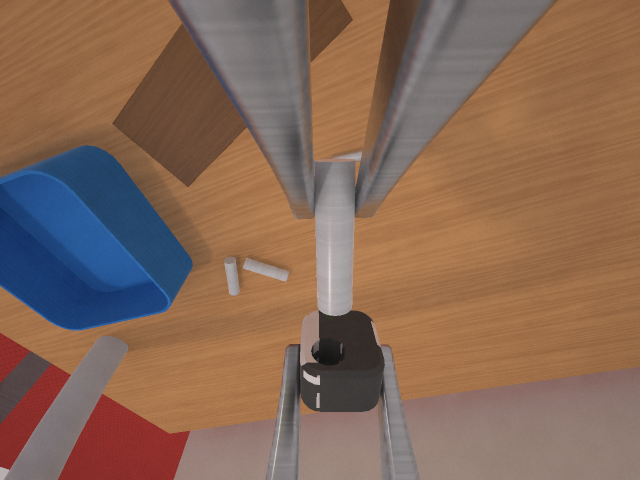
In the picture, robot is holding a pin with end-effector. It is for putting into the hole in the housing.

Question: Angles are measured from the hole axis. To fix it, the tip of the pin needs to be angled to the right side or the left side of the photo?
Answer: It needs to be angled to the left side.
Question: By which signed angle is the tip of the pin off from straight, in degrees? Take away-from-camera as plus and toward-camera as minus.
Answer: -4°
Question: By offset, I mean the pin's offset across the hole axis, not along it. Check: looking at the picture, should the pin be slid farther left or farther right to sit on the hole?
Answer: Farther left
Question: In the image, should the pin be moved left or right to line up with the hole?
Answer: Left
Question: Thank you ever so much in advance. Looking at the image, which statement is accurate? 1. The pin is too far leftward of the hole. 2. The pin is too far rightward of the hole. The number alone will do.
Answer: 2
